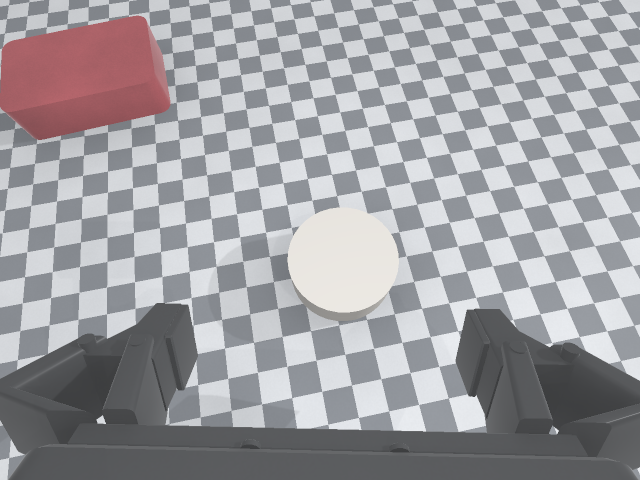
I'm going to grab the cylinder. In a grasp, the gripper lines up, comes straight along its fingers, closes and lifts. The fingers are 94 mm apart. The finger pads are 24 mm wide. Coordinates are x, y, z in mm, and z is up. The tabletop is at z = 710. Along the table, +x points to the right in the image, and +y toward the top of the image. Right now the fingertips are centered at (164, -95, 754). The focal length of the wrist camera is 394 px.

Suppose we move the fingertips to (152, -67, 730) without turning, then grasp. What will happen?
It slips out as the fingers close.
